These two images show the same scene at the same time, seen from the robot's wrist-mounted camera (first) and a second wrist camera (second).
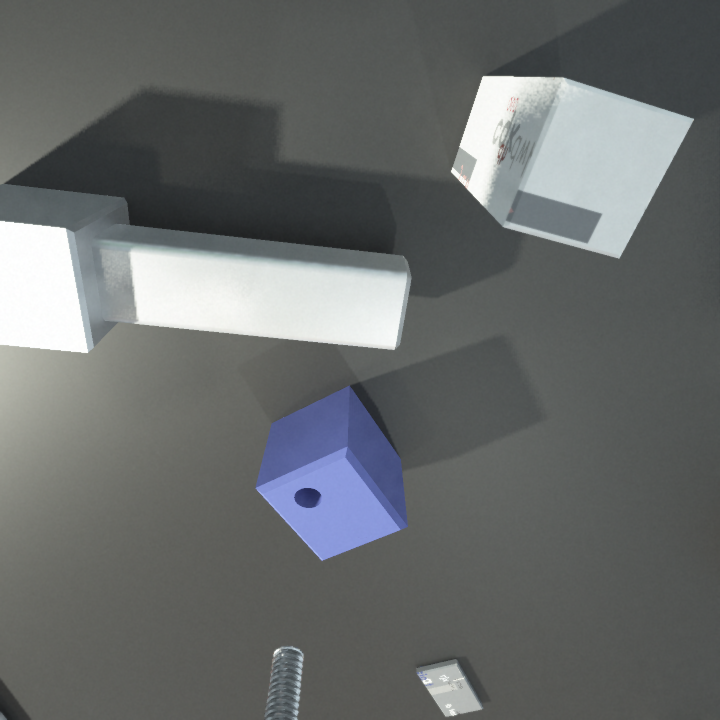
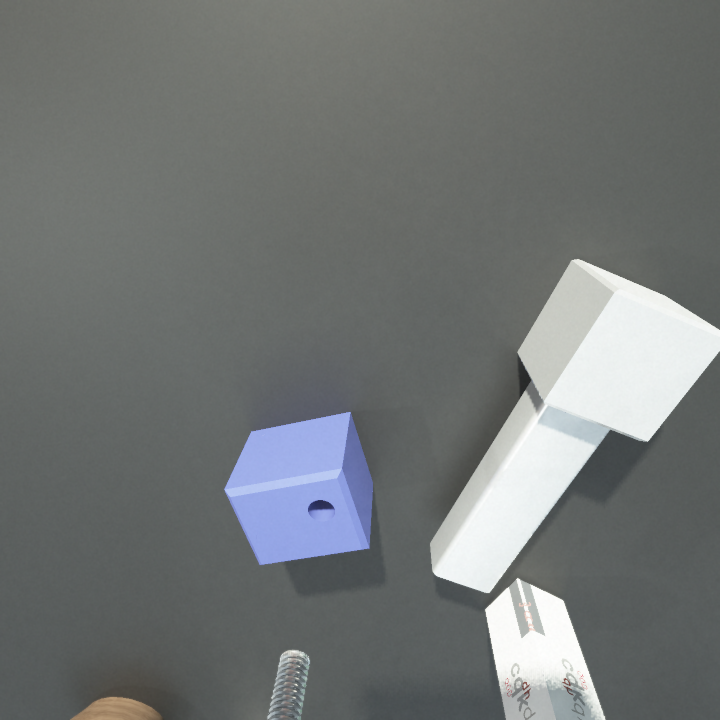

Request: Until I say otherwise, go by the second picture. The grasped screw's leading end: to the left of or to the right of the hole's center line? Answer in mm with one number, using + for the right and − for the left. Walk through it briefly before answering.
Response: Tip at (295, 658), hole at (321, 510)
Gap along the axis ≈ 41.1 mm
Pushed straight in, it lands at (322, 511)
Its miss has a component of 1.2 px to the right
Scale that way ≈ 3.72 px/mm
Offset = 1.2 / 3.72 = 0.3 mm
Answer: 0.3
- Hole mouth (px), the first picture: (308, 498)
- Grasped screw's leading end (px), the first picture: (288, 653)
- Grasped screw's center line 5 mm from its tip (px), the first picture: (285, 681)
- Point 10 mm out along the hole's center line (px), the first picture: (304, 527)
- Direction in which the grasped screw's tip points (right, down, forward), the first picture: [0.00, -0.50, 0.87]
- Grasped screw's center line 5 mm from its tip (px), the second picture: (290, 684)
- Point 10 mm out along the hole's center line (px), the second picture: (316, 538)
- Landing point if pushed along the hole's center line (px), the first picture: (308, 497)
